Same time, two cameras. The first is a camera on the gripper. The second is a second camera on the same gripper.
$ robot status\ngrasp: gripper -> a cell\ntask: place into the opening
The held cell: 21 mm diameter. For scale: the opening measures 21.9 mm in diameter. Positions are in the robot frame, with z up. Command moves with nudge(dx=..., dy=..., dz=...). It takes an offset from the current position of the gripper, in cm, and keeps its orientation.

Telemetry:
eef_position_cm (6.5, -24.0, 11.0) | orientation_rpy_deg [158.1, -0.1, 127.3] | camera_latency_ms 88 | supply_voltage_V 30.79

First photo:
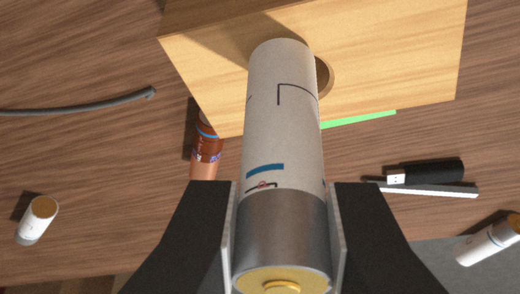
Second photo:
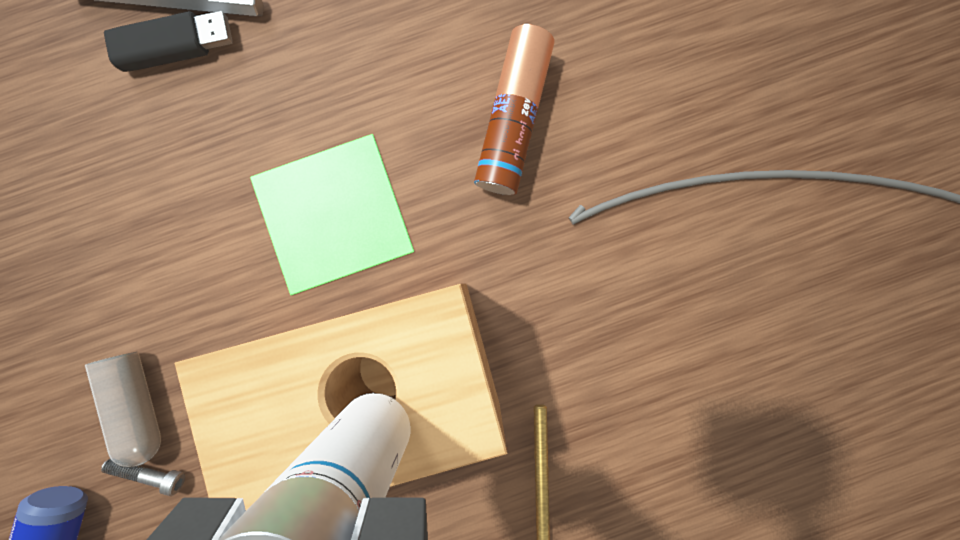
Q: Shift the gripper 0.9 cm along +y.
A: nudge(dx=0.0, dy=0.9, dz=0.0)
